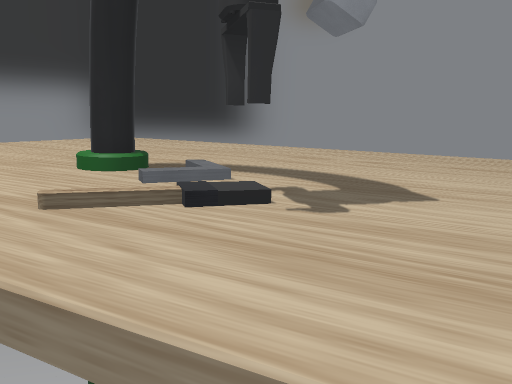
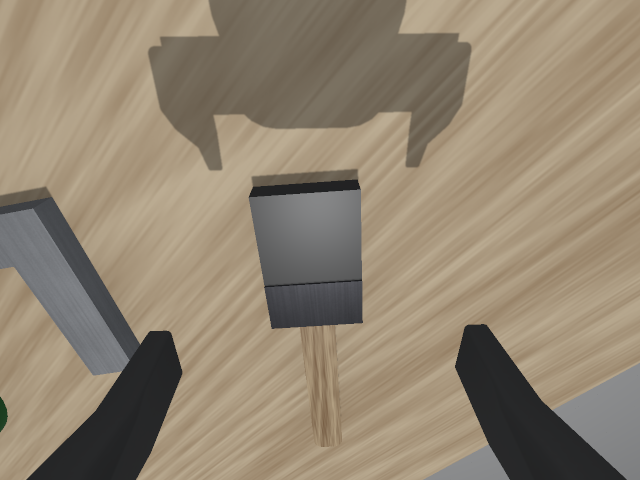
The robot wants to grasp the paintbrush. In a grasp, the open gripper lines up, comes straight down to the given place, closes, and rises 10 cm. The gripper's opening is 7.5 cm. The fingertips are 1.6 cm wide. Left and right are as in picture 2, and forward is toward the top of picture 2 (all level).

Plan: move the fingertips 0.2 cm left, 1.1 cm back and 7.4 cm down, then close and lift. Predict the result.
It's held firmly, and lifts cleanly.

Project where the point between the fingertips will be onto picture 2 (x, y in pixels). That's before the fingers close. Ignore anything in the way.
(313, 244)

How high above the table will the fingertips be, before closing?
0.6 cm
